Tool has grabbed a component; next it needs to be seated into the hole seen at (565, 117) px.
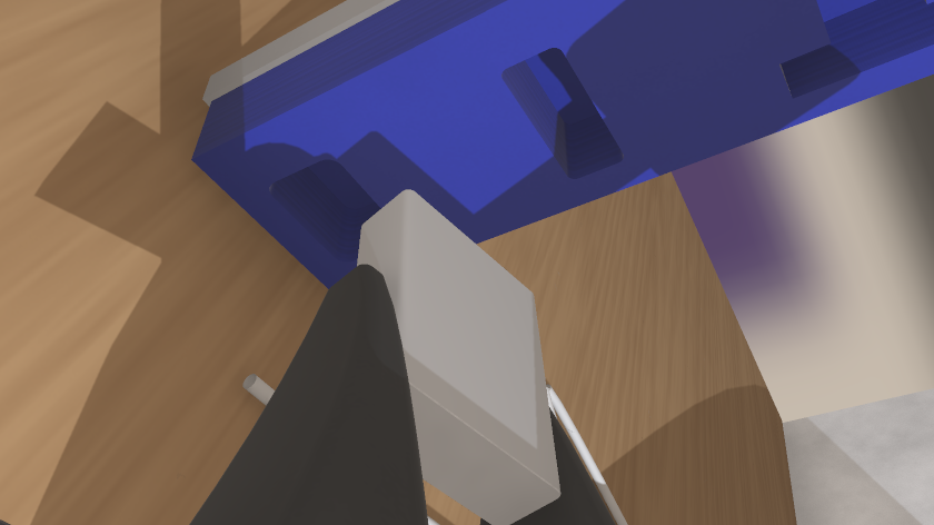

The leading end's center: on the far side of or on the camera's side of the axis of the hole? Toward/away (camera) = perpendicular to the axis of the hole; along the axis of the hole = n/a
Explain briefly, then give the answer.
Leading end at (450, 263), hole at (565, 117)
Gap along the axis ≈ 40.6 mm
Pushed straight in, it lands at (458, 109)
Its miss has a component of 11.8 px towards the camera
Scale that way ≈ 4.0 px/mm
Offset = 11.8 / 4.0 = 3.0 mm
Final answer: Camera's side

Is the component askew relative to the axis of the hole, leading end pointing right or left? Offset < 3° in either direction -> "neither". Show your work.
Leading end at (450, 263)
30 mm back along its center line: (452, 394)
If it were straight, that would be at (441, 418)
The difference has a component of 13.1 px right
At about 6.99 px/mm, that's 13.1 / 6.99 = 1.9 mm
Its back end leans asin(1.9 / 30) = 4° that way, so its leading end points left
Final answer: Left

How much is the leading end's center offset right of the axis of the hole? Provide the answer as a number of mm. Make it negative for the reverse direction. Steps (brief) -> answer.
Leading end at (450, 263), hole at (565, 117)
Gap along the axis ≈ 40.6 mm
Pushed straight in, it lands at (458, 109)
Its miss has a component of 106.6 px left
Scale that way ≈ 5.1 px/mm
Offset = 106.6 / 5.1 = 20.9 mm
Final answer: -20.9

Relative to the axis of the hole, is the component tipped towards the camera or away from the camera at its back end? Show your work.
Leading end at (450, 263)
30 mm back along its center line: (452, 394)
If it were straight, that would be at (441, 418)
The difference has a component of 20.7 px towards the camera
At about 3.81 px/mm, that's 20.7 / 3.81 = 5.4 mm
Its back end leans asin(5.4 / 30) = 10° that way, so its leading end points away from the camera
Final answer: Towards

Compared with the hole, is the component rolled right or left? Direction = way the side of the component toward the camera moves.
Left

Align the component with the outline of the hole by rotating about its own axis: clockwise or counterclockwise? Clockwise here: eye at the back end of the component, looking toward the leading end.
Clockwise
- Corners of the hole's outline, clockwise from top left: (498, 72), (558, 44), (626, 159), (570, 181)
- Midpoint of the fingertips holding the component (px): (443, 349)
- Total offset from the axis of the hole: 21.1 mm
